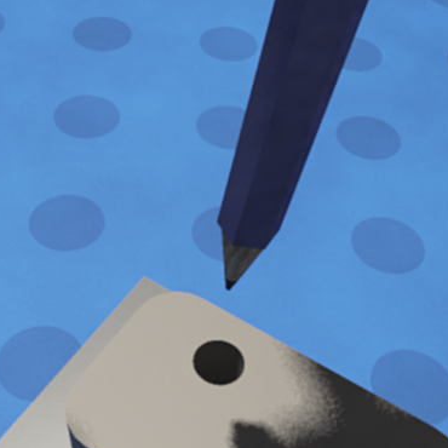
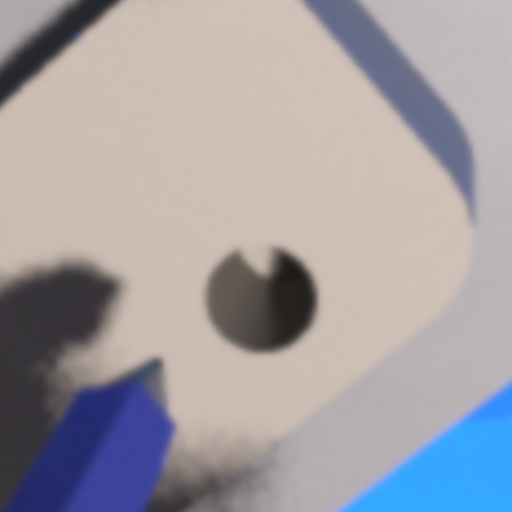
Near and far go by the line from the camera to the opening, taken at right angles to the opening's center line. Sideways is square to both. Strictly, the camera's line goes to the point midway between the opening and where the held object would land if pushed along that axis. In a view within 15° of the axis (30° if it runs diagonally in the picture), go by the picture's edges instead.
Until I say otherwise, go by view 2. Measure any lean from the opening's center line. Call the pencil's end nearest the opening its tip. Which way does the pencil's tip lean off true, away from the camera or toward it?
Toward
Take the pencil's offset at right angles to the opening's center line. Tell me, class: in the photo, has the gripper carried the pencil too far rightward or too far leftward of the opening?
It has carried it too far leftward.
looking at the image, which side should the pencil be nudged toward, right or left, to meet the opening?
right
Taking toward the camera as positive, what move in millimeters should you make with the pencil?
-1.7 mm
